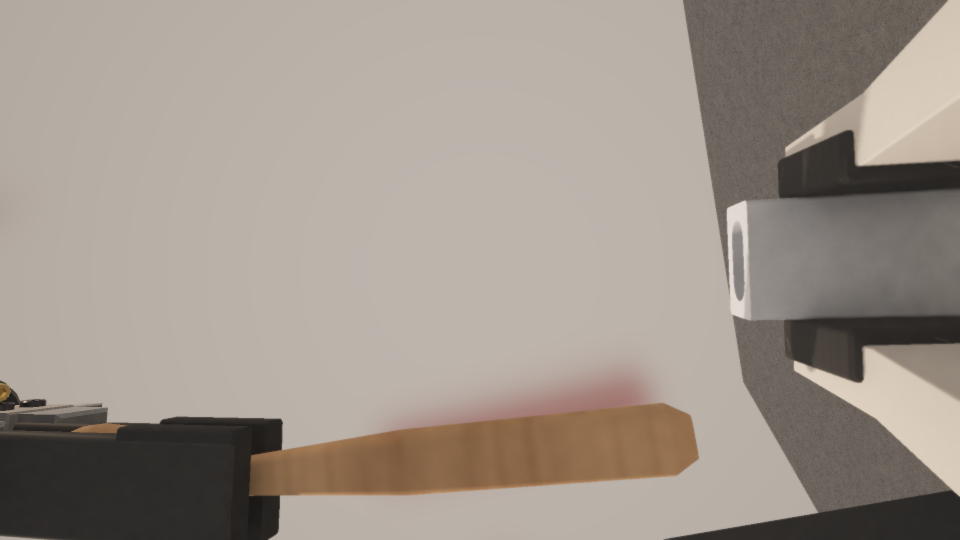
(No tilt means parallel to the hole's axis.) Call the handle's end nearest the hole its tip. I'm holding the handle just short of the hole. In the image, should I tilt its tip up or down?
Down
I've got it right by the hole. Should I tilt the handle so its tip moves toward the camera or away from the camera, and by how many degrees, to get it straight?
Tip away from the camera, 2°
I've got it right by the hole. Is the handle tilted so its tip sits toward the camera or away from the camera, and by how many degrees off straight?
Tip toward the camera, 2°
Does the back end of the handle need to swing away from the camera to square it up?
No
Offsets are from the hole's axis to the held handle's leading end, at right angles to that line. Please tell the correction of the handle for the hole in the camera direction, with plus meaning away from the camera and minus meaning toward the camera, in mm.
-5 mm
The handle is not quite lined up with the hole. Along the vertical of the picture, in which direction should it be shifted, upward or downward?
Upward
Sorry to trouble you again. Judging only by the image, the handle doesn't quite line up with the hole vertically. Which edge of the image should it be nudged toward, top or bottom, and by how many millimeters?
Top, 29 mm
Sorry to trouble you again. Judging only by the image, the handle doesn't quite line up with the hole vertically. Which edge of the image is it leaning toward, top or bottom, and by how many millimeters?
Bottom, 29 mm
